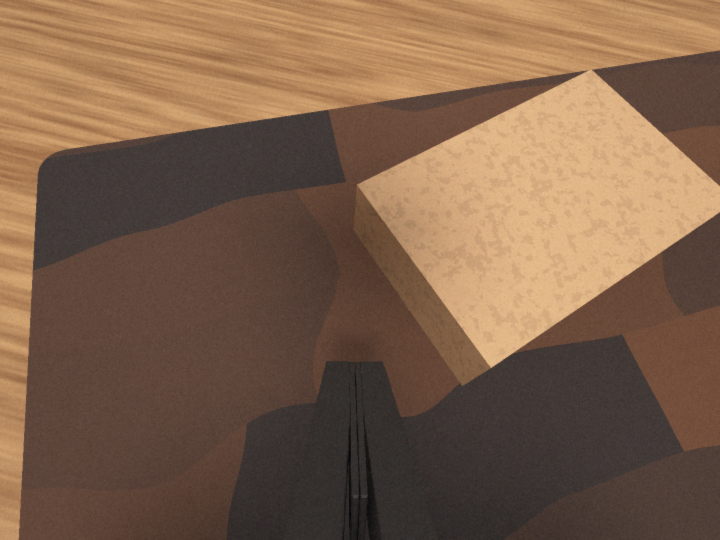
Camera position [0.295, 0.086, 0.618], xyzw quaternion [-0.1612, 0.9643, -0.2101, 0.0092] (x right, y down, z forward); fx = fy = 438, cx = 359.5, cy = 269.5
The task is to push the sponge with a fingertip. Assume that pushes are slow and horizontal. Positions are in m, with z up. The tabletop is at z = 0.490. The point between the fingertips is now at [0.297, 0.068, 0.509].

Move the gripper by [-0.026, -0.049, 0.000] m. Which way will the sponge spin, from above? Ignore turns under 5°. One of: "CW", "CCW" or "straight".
straight

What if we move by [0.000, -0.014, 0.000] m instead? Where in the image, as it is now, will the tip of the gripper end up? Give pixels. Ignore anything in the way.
[371, 332]
